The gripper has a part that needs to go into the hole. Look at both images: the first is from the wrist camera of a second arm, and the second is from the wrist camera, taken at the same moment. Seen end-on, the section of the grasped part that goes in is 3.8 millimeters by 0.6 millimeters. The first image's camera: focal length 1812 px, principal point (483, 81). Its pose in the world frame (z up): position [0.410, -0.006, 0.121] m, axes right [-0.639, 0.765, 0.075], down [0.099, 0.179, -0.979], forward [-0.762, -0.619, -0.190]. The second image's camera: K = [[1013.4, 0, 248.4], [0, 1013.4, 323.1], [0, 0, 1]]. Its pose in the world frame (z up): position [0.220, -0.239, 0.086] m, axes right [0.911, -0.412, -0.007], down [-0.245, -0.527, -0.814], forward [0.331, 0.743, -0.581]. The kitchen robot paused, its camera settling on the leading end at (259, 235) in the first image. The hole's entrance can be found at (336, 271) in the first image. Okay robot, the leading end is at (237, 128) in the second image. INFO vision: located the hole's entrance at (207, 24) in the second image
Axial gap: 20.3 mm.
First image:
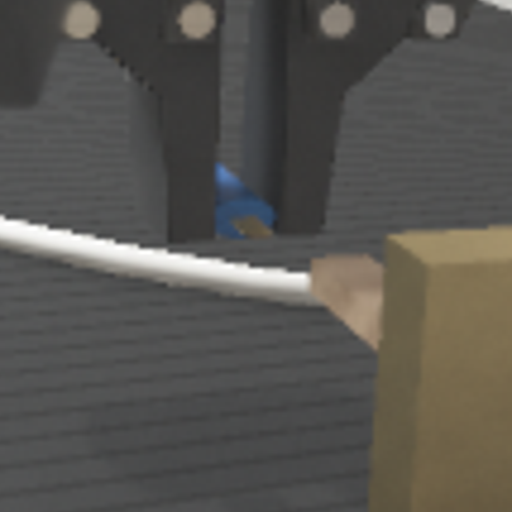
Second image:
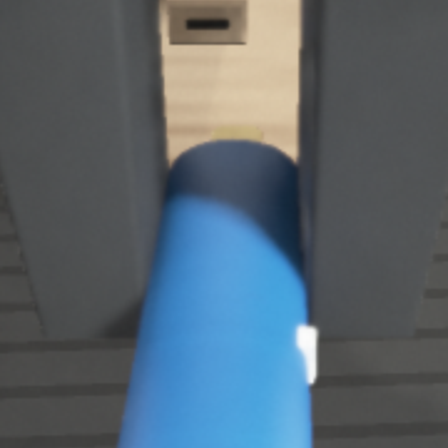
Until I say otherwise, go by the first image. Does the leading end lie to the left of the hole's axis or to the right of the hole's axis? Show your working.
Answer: Leading end at (259, 235), hole at (336, 271)
Gap along the axis ≈ 20.3 mm
Pushed straight in, it lands at (313, 281)
Its miss has a component of 24.0 px left
Scale that way ≈ 7.74 px/mm
Offset = 24.0 / 7.74 = 3.1 mm
Answer: Left
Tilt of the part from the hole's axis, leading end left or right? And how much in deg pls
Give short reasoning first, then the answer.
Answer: Leading end at (259, 235)
10 mm back along its center line: (237, 214)
If it were straight, that would be at (236, 214)
The difference has a component of 1.1 px right
At about 7.05 px/mm, that's 1.1 / 7.05 = 0.2 mm
Its tail end leans asin(0.2 / 10) = 1° that way, so its leading end points left
Answer: Left, 1 degree
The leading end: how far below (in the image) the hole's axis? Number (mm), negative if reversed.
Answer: 0.8
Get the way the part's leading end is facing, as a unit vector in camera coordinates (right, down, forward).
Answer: [0.42, 0.20, -0.89]
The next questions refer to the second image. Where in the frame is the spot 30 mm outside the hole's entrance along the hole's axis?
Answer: (190, 174)
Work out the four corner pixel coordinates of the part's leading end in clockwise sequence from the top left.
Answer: (220, 125), (254, 125), (254, 130), (220, 130)
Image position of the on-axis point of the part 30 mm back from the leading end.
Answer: (220, 370)
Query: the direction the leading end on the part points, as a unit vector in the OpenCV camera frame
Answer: [0.02, -0.58, 0.81]
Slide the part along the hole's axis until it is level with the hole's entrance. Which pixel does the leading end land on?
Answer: (240, 35)
